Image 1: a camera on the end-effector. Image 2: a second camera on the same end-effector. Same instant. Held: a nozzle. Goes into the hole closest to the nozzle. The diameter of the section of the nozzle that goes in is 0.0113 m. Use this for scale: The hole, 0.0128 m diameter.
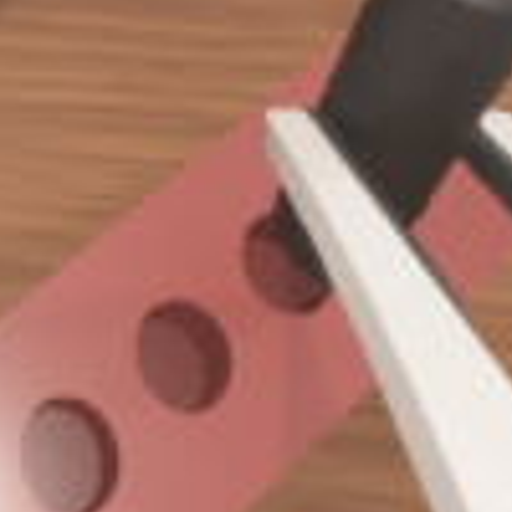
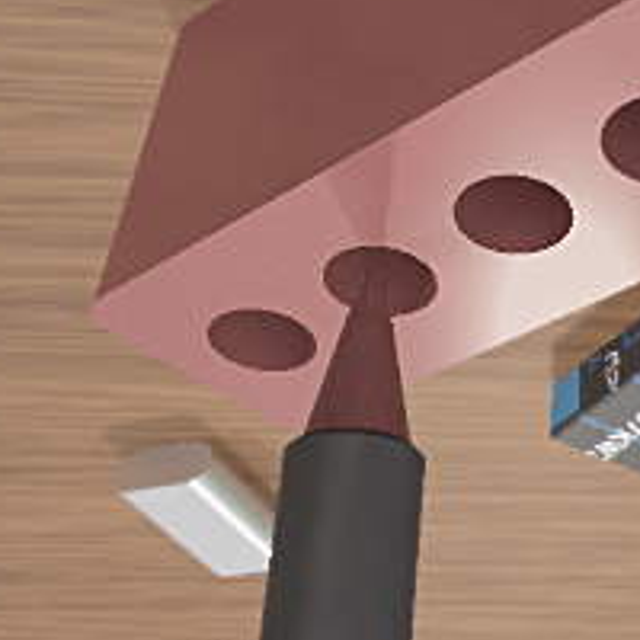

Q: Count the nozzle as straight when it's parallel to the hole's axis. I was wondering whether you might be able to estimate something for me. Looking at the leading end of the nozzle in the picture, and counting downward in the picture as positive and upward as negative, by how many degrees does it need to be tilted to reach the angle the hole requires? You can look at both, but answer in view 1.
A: -12°
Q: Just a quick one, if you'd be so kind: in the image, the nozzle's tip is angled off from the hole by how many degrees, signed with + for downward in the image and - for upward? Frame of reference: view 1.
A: +12°
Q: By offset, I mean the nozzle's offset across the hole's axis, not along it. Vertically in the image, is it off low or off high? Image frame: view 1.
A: Low
